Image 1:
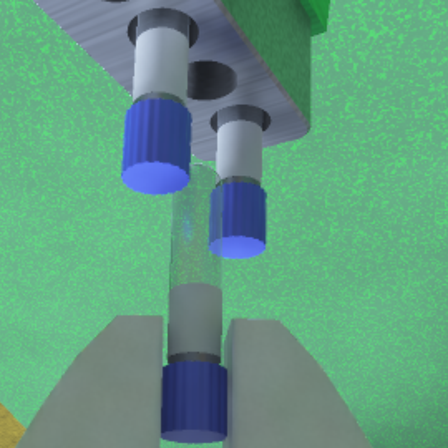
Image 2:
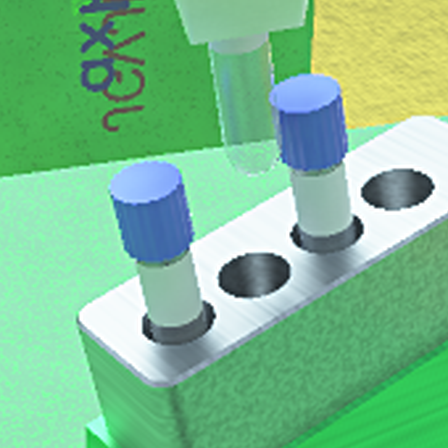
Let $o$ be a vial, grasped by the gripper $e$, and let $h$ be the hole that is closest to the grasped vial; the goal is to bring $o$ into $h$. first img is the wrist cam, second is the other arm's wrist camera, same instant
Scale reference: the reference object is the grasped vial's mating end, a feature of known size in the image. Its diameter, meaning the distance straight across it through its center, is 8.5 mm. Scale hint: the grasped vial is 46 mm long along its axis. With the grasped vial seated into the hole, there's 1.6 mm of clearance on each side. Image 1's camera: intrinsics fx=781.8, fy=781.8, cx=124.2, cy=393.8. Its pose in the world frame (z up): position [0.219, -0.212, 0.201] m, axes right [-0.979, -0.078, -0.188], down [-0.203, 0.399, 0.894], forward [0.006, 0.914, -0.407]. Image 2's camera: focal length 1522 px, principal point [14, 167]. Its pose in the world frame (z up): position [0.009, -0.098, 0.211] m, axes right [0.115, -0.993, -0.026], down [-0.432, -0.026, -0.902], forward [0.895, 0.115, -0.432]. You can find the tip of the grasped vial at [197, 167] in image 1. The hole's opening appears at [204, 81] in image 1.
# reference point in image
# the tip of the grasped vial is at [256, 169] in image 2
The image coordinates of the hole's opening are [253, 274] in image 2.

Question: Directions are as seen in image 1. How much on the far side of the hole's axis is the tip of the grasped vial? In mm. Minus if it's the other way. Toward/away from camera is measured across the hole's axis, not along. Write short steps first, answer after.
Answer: Image 1: tip at [197, 167], hole at [204, 81]
Image 2: tip at [256, 169], hole at [253, 274]
Let g be the gap along the axis, d the offset away from image 1's camera, and s the offset to the right in image 1
s ≈ -0.7 mm
In image 1 it looks 13.5 mm out along the axis: 0.83 g + 0.57 d = 13.5
In image 2 it looks 3.4 mm across the axis (right is positive): -1.0 d + 0.04 s = 3.4
Solving: g = 18.6 mm, d = -3.4 mm
Final answer: -3.4
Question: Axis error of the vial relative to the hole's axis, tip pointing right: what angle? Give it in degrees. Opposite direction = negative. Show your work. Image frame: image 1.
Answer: Tip at [197, 167]
30 mm back along its center line: [194, 336]
If it were straight, that would be at [191, 338]
The difference has a component of 3.5 px right
At about 6.29 px/mm, that's 3.5 / 6.29 = 0.6 mm
Its tail end leans asin(0.6 / 30) = 1° that way, so its tip points left
Final answer: -1
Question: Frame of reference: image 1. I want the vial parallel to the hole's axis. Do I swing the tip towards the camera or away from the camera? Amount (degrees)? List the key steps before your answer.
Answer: Tip at [197, 167]
30 mm back along its center line: [194, 336]
If it were straight, that would be at [191, 338]
The difference has a component of 1.9 px towards the camera
At about 1.82 px/mm, that's 1.9 / 1.82 = 1.0 mm
Its tail end leans asin(1.0 / 30) = 2° that way, so its tip points away from the camera
Final answer: Towards, 2 deg
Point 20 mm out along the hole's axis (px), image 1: [201, 184]
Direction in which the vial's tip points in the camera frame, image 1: [0.04, -0.97, 0.25]
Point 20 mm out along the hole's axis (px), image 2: [233, 169]
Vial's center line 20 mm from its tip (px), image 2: [240, 54]
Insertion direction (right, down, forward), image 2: [0.24, 0.82, 0.53]
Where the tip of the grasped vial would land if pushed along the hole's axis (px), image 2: [275, 267]
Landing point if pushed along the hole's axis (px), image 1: [201, 69]
